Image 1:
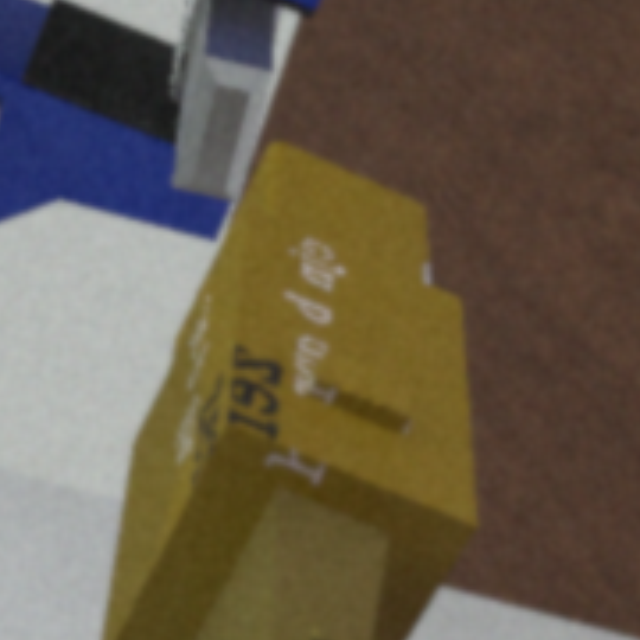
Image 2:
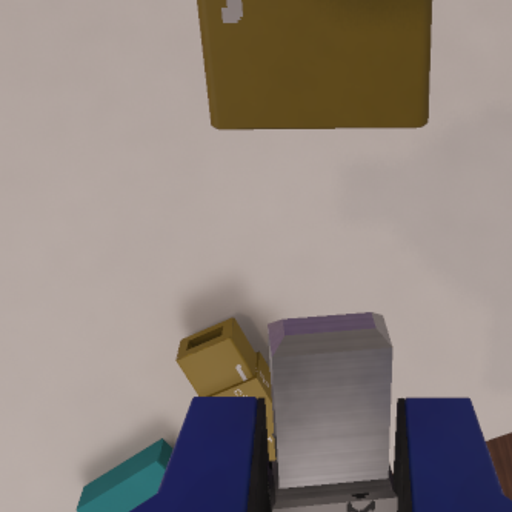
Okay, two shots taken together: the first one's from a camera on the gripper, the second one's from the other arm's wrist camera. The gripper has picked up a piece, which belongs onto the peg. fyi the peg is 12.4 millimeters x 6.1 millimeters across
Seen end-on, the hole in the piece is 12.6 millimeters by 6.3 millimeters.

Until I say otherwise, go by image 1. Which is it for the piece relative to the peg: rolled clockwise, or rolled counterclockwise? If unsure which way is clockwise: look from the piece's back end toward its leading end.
clockwise
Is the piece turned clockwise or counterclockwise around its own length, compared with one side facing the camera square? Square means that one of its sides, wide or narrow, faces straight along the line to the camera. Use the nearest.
clockwise
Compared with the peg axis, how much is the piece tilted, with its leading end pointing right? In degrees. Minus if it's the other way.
0.9
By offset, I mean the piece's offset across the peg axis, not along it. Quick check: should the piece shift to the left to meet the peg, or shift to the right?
It should shift to the left.
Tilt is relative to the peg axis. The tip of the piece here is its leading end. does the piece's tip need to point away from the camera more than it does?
no
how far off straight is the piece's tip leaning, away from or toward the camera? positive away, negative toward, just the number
+1.6°
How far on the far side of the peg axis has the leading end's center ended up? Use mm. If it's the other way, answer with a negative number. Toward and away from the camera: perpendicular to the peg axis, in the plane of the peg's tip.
2.0
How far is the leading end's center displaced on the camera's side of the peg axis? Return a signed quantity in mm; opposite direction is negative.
-2.0
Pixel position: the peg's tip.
[221, 138]
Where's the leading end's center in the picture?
[297, 278]
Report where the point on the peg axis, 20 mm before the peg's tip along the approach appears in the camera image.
[211, 245]
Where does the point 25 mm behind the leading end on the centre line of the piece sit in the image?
[289, 436]
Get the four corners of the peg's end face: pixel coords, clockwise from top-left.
[216, 83], [251, 92], [225, 191], [191, 183]
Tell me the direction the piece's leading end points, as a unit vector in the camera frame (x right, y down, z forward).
[0.04, -0.60, 0.80]
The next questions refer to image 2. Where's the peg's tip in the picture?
[328, 323]
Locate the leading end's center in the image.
[322, 99]
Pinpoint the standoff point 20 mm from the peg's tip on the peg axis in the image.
[326, 140]
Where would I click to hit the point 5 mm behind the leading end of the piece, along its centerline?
[320, 48]
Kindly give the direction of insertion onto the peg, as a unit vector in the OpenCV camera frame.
[0.02, 0.79, 0.61]
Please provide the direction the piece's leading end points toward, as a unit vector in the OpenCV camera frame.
[0.04, 0.77, 0.63]
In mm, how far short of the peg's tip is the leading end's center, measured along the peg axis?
20.9 mm
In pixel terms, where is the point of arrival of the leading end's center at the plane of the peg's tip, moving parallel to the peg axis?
[325, 286]
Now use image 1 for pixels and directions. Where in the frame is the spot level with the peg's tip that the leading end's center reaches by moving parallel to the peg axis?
[300, 163]
